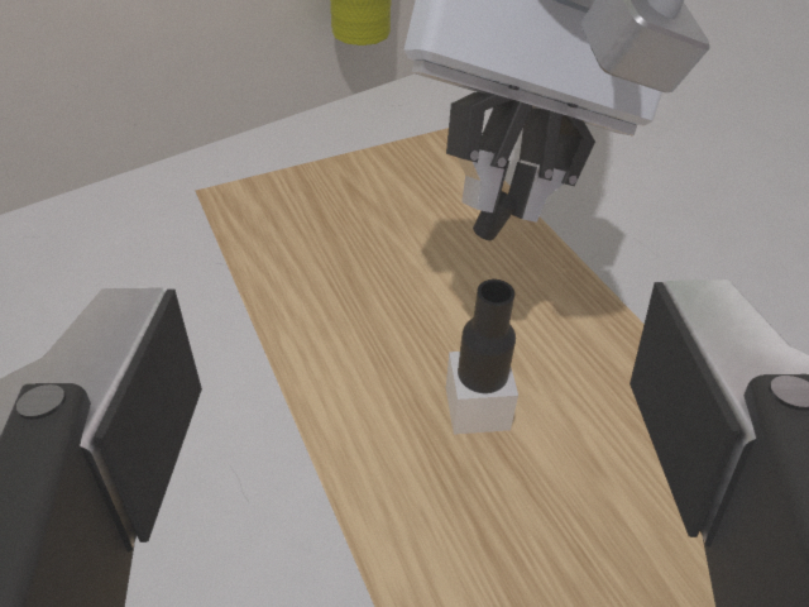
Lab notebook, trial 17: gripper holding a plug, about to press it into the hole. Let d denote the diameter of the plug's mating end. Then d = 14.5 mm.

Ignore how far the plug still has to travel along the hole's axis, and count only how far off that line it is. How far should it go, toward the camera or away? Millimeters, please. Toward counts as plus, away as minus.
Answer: +39 mm

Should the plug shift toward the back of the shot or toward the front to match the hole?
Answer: Toward the front

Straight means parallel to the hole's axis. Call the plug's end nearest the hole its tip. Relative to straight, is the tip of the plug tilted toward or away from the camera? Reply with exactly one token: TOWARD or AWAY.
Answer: TOWARD

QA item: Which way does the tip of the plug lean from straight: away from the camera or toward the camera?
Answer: The tip leans 7.2° toward the camera.

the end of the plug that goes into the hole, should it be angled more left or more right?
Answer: right

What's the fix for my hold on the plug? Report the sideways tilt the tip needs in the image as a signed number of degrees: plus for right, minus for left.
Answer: 20.1°

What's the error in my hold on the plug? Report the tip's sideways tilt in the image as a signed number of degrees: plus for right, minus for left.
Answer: -20.1°

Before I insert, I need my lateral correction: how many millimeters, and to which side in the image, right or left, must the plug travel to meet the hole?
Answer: 10 mm, right

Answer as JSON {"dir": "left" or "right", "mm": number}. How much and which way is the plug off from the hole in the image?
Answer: {"dir": "left", "mm": 10}
